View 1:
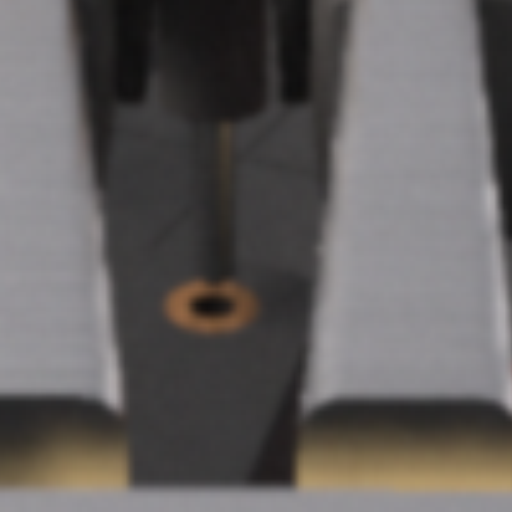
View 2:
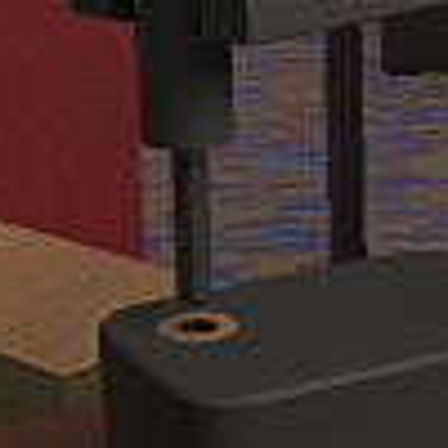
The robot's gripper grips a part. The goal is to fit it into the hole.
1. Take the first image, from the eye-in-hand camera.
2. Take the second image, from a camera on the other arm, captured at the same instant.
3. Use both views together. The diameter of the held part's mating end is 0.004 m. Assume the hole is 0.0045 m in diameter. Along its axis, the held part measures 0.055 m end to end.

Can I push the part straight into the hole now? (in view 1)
Yes. It's lined up and straight, so guide it straight in.
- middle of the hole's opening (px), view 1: (212, 306)
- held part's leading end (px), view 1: (213, 278)
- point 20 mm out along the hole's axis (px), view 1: (212, 108)
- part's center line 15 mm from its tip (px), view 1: (213, 130)
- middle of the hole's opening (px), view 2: (197, 326)
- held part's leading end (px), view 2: (194, 302)
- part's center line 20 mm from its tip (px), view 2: (186, 119)
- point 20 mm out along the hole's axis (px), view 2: (189, 145)
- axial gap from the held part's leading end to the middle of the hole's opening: 3 mm
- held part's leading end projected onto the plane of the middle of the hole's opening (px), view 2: (195, 326)
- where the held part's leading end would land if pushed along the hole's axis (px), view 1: (213, 305)
